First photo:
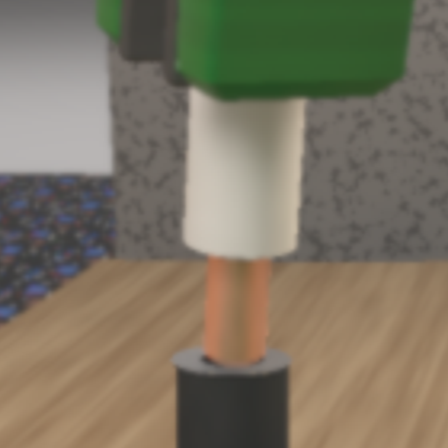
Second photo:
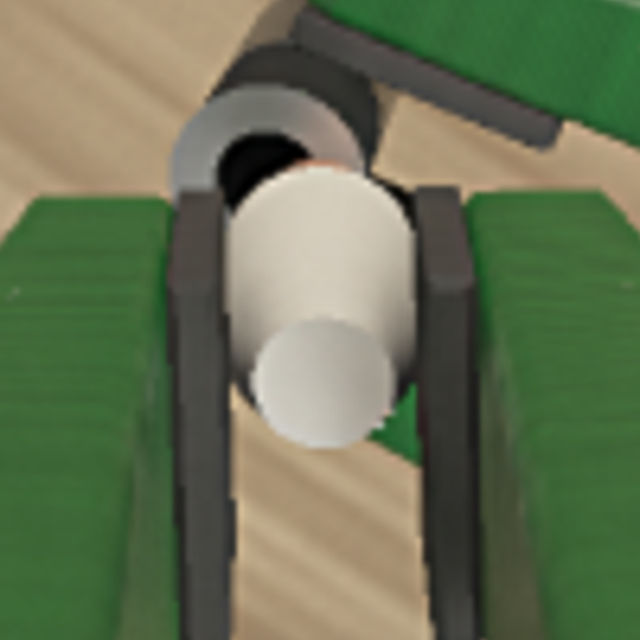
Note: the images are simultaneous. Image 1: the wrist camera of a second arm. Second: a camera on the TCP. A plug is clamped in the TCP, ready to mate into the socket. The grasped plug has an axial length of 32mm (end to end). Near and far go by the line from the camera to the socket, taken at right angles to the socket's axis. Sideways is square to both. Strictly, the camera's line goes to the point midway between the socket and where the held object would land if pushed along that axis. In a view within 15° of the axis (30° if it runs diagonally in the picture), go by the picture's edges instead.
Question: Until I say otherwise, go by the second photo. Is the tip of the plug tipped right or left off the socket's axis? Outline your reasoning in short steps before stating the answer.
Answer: Tip at [318, 203]
30 mm back along its center line: [323, 368]
If it were straight, that would be at [248, 372]
The difference has a component of 66.6 px right
At about 21.82 px/mm, that's 66.6 / 21.82 = 3.1 mm
Its back end leans asin(3.1 / 30) = 6° that way, so its tip points left
Answer: Left
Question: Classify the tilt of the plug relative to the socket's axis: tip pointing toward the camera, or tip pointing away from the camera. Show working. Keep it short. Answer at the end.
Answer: If it were straight, the plug would be seen about 17° from end-on
It's seen about 15° from end-on
Its back end leans 17 - 15 = 2° toward the camera, so its tip points away from the camera
Answer: Away
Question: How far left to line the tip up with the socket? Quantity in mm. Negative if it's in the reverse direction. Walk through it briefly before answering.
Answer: Tip at [318, 203], socket at [267, 180]
Gap along the axis ≈ 0.8 mm
Pushed straight in, it lands at [320, 199]
Its miss has a component of 56.4 px right
Scale that way ≈ 18.31 px/mm
Offset = 56.4 / 18.31 = 3.1 mm
Answer: 3.1
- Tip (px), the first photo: [233, 359]
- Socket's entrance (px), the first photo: [231, 359]
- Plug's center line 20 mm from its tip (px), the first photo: [245, 142]
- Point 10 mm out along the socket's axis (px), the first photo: [231, 252]
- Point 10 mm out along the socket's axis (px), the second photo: [243, 229]
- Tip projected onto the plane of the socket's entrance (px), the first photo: [234, 368]
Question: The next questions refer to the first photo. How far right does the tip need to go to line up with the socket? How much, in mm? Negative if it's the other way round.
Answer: -0.2
